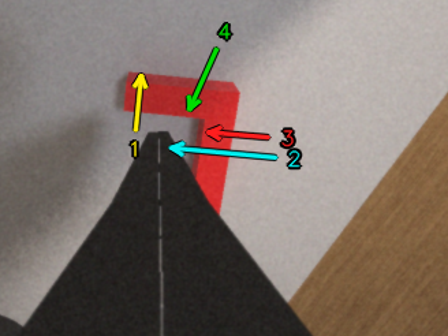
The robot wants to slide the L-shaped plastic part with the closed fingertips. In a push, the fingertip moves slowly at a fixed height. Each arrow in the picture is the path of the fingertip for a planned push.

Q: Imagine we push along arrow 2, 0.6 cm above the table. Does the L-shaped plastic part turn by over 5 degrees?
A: Yes
